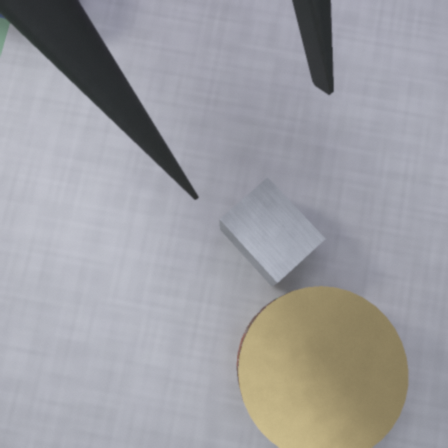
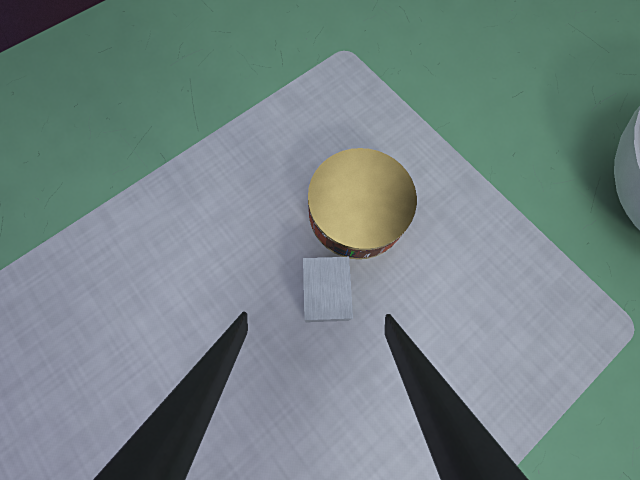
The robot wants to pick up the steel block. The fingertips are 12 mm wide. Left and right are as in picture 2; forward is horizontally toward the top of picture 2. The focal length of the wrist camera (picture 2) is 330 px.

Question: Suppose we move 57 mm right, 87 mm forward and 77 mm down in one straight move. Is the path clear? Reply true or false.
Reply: false

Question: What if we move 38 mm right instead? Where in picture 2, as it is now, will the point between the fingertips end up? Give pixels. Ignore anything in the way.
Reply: [391, 322]

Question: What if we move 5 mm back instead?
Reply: [316, 333]
